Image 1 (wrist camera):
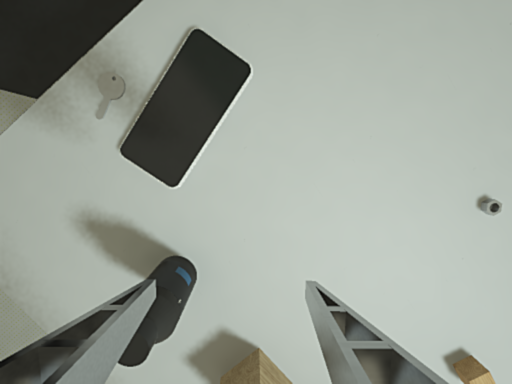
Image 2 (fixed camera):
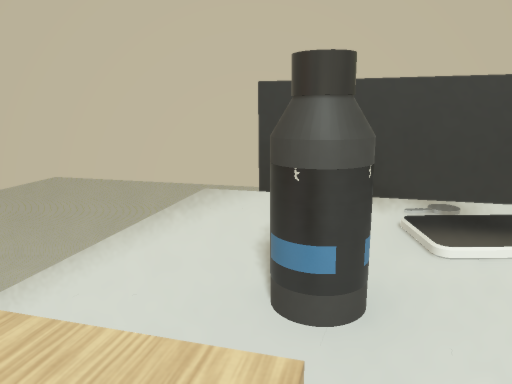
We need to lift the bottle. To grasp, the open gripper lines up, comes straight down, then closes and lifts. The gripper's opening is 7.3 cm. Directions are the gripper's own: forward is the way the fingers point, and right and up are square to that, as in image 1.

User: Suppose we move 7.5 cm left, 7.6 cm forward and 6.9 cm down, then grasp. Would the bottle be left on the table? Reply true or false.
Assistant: false

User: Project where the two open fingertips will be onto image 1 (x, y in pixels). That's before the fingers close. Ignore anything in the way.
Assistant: [99, 321] and [190, 321]

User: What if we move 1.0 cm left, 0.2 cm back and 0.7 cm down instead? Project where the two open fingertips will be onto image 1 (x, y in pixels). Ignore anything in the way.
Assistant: [133, 303] and [285, 304]

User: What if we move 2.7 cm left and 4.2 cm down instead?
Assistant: [104, 365] and [248, 365]

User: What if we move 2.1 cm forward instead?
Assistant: [169, 269] and [298, 270]
